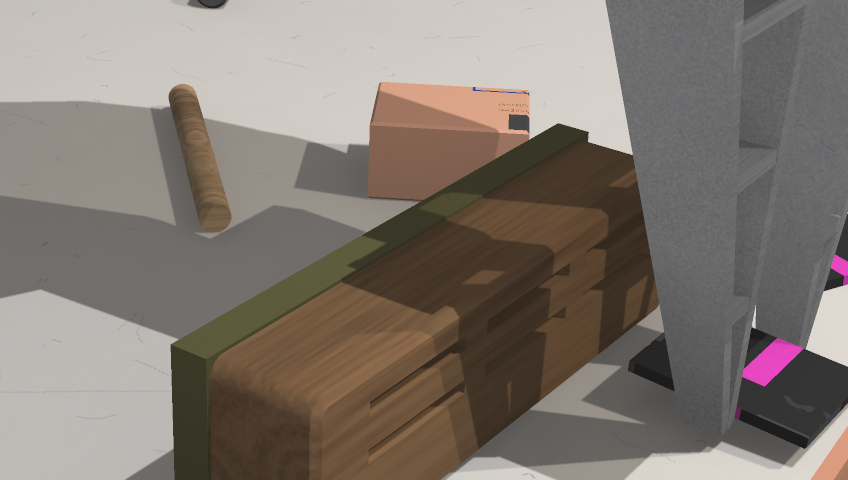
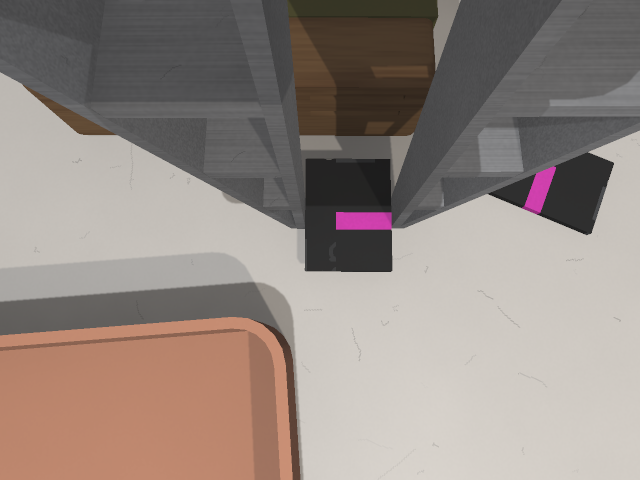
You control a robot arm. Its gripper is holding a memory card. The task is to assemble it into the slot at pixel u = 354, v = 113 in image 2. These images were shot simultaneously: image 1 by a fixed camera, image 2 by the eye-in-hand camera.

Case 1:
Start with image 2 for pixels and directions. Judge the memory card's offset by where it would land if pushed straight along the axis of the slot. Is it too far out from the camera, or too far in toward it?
Too far out from the camera, 8 mm.
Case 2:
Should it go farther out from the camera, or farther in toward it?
Farther in toward the camera, 8 mm.
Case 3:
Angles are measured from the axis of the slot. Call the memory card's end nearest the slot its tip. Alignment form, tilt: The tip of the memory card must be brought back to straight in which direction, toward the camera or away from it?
The tip must be brought back 4° away from the camera.
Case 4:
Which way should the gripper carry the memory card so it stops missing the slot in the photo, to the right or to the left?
It should carry it to the right.
